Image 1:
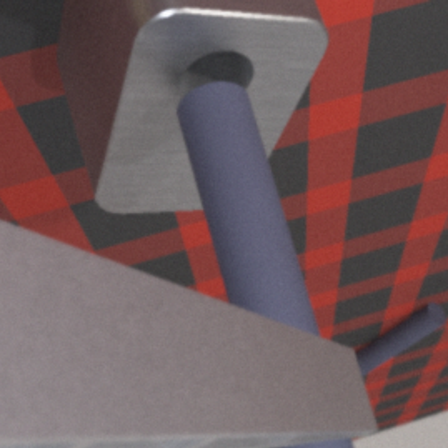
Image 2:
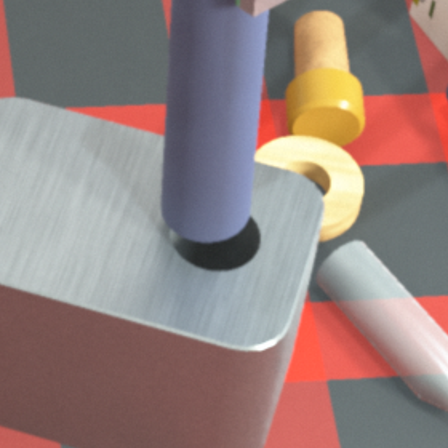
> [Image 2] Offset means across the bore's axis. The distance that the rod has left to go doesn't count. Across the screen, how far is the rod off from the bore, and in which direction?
3 mm to the left
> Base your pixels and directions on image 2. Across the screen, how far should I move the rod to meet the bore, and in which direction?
3 mm to the right
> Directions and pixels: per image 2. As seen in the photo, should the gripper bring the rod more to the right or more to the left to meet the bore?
It should bring it more to the right.
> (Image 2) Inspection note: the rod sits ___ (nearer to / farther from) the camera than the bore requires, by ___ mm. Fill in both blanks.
Farther from, 2 mm
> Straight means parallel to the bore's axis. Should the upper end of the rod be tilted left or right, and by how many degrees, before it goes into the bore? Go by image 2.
Right, 3.7 degrees
